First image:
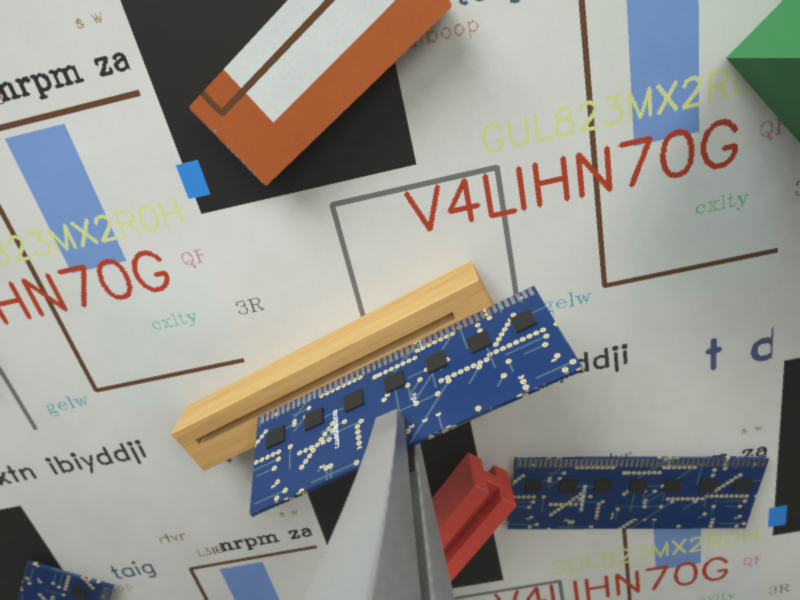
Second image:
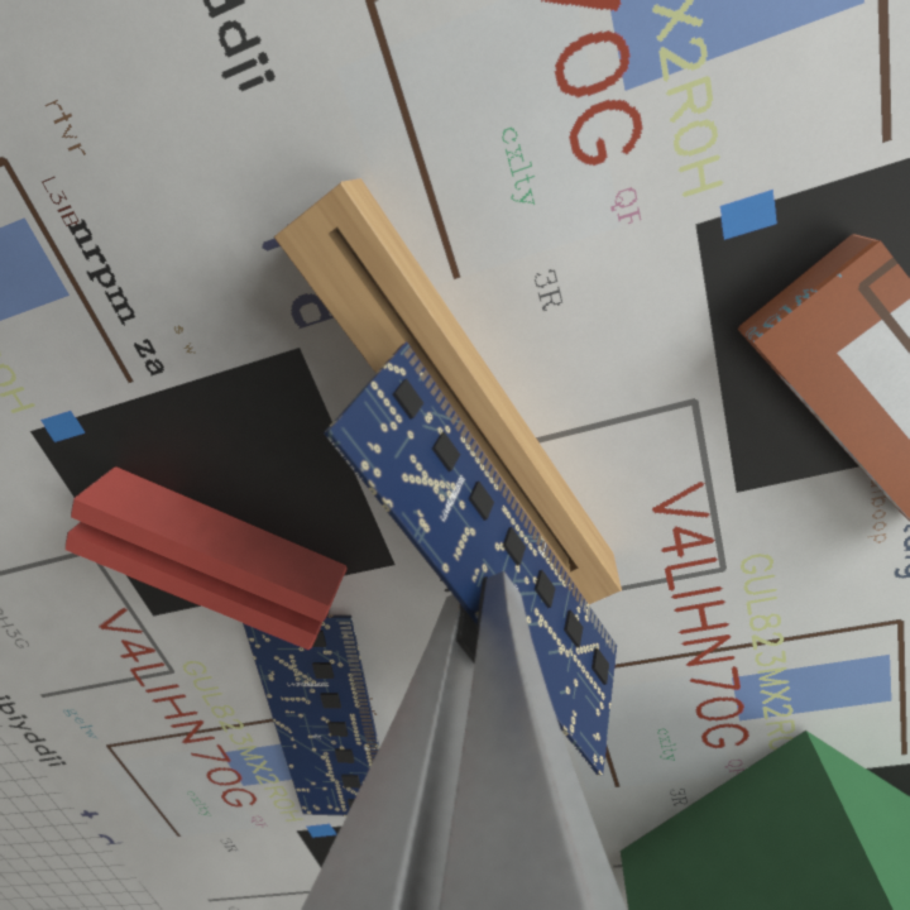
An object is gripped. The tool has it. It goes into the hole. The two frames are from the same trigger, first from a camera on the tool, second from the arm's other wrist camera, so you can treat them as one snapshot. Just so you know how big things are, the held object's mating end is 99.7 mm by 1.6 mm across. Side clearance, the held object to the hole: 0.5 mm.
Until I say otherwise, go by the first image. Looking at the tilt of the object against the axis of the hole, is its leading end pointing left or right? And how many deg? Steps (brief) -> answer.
Leading end at [390, 355]
30 mm back along its center line: [404, 427]
If it were straight, that would be at [389, 410]
The difference has a component of 17.3 px right
At about 3.64 px/mm, that's 17.3 / 3.64 = 4.8 mm
Its tail end leans asin(4.8 / 30) = 9° that way, so its leading end points left
=> left, 9 deg
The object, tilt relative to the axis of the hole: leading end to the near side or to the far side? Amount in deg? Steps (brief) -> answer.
Leading end at [390, 355]
30 mm back along its center line: [404, 427]
If it were straight, that would be at [389, 410]
The difference has a component of 17.3 px to the far side
At about 3.05 px/mm, that's 17.3 / 3.05 = 5.7 mm
Its tail end leans asin(5.7 / 30) = 11° that way, so its leading end points to the near side
=> near side, 11 deg
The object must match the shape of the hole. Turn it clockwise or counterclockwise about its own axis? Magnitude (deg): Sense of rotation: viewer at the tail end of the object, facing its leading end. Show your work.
Across its leading end, its midline runs from [265, 415] to [526, 290]
Matched to the hole, that would run from [267, 416] to [525, 288]
So it's rolled about 1° clockwise
=> counterclockwise, 1 deg
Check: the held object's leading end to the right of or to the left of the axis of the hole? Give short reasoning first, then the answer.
Leading end at [390, 355], hole at [319, 382]
Gap along the axis ≈ 2.9 mm
Pushed straight in, it lands at [390, 351]
Its miss has a component of 66.9 px right
Scale that way ≈ 3.05 px/mm
Offset = 66.9 / 3.05 = 21.9 mm
=> right
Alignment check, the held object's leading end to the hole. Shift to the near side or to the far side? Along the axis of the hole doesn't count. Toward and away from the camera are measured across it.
far side
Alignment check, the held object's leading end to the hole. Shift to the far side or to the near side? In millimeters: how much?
far side, 14.8 mm
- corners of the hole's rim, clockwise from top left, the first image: [199, 437], [447, 314], [451, 320], [203, 442]
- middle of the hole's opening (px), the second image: [466, 419]
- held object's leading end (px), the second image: [521, 511]
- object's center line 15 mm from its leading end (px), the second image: [507, 552]
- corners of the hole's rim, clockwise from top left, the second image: [333, 240], [342, 233], [575, 563], [566, 567]
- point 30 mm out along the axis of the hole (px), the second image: [453, 480]
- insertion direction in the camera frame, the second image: [0.10, -0.44, 0.89]
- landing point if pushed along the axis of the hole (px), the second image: [521, 505]
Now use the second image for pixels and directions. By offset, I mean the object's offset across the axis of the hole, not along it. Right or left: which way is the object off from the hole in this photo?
It's off to the right.
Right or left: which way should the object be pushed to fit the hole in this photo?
It should be pushed to the left.
